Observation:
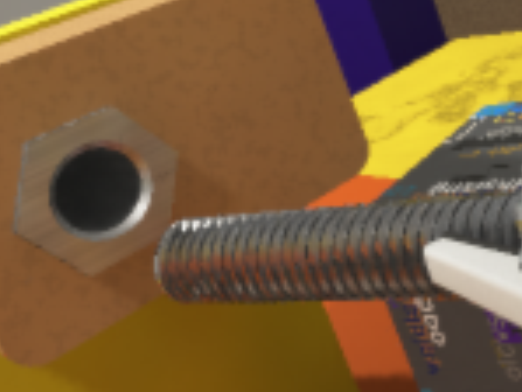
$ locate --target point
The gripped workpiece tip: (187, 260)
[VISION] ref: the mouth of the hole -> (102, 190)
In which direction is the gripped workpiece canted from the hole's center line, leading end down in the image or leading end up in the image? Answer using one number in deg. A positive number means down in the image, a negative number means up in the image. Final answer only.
+10
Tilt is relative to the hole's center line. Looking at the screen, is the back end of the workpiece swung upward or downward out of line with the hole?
upward
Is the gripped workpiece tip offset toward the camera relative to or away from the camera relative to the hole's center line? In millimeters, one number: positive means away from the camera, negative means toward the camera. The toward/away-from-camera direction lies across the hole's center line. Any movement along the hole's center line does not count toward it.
+8
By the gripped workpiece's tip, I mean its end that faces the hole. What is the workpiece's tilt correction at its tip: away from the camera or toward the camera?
The tip needs 12° away from the camera.
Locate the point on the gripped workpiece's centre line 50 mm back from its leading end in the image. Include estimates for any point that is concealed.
(398, 249)
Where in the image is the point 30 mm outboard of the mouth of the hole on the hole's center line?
(165, 200)
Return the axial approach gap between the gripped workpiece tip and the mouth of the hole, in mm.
29 mm
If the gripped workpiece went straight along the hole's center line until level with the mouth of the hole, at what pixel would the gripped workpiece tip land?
(125, 244)
